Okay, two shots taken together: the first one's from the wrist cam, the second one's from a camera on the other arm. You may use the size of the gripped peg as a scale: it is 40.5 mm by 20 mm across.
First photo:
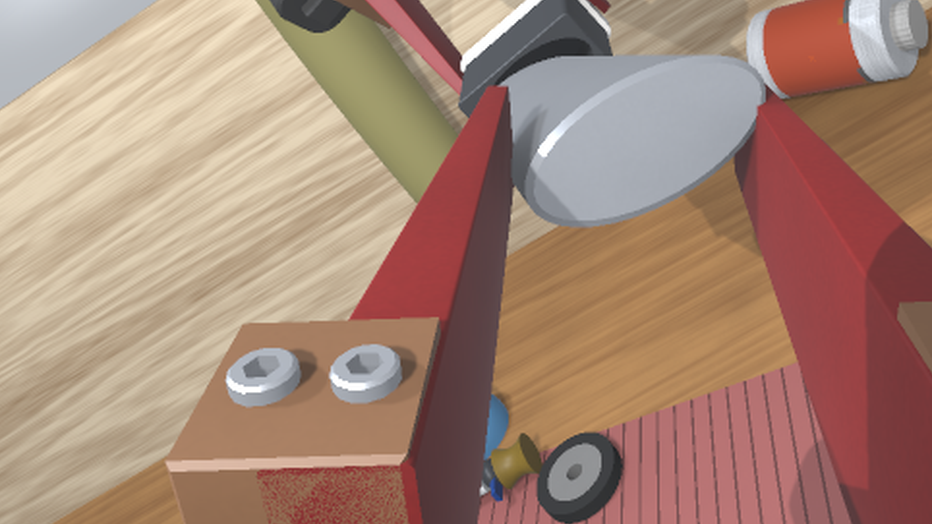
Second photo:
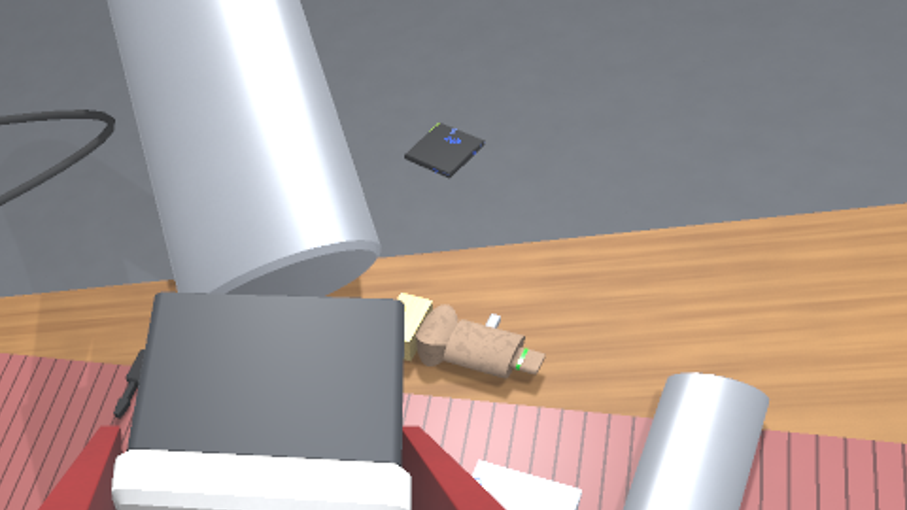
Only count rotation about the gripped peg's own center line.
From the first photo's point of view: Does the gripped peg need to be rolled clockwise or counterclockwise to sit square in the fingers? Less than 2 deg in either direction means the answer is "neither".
clockwise
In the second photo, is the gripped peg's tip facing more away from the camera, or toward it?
toward
